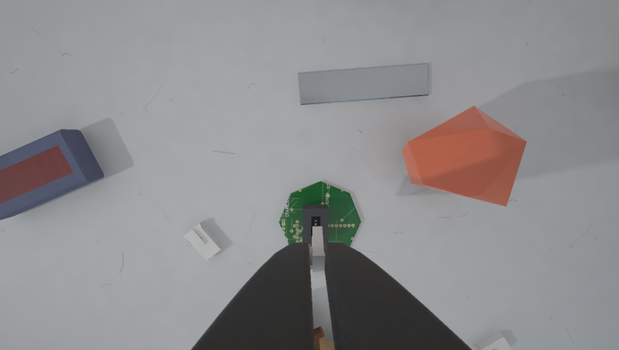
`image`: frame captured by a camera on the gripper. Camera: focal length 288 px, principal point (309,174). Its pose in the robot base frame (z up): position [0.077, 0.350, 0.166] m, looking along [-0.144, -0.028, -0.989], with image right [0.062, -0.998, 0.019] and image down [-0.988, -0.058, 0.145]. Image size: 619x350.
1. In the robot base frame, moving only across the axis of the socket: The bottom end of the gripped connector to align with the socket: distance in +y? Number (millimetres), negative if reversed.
-1
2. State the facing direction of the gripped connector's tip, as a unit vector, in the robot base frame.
[0.34, 0.01, -0.94]
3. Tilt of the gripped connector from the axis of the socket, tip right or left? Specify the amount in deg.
right, 3°
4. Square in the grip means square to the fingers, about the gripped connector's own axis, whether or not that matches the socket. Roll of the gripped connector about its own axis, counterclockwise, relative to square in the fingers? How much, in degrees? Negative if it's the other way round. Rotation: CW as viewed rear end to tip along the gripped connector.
0
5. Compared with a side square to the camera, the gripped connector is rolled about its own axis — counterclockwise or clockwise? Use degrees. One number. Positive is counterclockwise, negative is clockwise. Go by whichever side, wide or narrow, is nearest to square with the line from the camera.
-3
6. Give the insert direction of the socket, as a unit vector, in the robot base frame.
[0.00, 0.00, -1.00]
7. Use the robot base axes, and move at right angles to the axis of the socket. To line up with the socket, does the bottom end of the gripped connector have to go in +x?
no
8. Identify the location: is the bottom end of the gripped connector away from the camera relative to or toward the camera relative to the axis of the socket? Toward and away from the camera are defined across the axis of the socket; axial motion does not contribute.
toward
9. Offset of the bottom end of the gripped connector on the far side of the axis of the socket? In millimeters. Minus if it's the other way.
-4
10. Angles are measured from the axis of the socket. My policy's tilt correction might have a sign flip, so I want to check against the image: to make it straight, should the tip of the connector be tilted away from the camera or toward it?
The tip should be tilted away from the camera.
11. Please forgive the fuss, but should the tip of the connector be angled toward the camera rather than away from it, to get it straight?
No
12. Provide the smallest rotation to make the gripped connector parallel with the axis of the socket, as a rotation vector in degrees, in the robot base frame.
[-1, 20, 0]
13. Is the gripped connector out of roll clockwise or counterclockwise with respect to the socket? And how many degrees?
0°
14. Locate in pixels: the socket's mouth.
(315,226)
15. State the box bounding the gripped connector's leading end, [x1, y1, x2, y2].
[312, 225, 322, 244]
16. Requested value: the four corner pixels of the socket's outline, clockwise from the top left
(311,216), (320,216), (320,236), (311,236)
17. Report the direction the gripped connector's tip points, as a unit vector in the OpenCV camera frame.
[-0.01, -0.47, 0.88]
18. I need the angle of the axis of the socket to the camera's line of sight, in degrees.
19°
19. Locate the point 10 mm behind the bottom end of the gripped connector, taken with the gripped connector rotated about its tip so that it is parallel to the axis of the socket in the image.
(318,243)
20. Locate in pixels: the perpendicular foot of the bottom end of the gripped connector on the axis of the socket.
(317,243)
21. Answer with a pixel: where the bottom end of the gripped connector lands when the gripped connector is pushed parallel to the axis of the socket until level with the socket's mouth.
(315,219)
